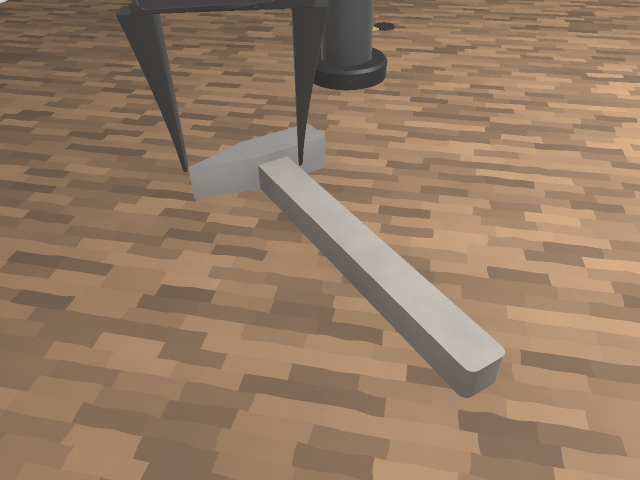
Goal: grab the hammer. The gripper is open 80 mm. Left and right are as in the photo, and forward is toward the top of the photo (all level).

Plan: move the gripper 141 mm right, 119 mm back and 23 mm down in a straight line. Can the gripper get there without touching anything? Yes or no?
No
